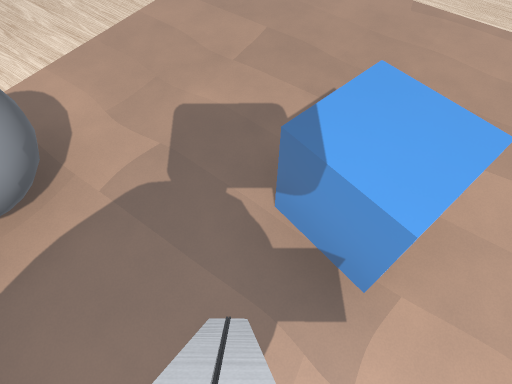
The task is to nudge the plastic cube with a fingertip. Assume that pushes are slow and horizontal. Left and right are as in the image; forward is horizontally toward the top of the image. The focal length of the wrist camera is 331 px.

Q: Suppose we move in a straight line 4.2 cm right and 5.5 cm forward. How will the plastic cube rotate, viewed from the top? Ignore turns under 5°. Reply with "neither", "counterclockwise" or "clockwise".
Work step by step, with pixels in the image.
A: The push goes from (228, 326) to (336, 185).
In the image, it goes mostly up.
The center of mass is at (372, 178). Projected to the push's height, it's at (375, 173).
The push's line passes left of the center of mass.
Pushing up, left of the center of mass, turns it clockwise.
Answer: clockwise

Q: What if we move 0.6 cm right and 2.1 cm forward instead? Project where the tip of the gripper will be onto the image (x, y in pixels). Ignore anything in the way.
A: (248, 265)

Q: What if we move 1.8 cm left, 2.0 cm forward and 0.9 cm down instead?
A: (185, 275)

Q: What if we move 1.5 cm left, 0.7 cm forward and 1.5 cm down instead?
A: (191, 313)
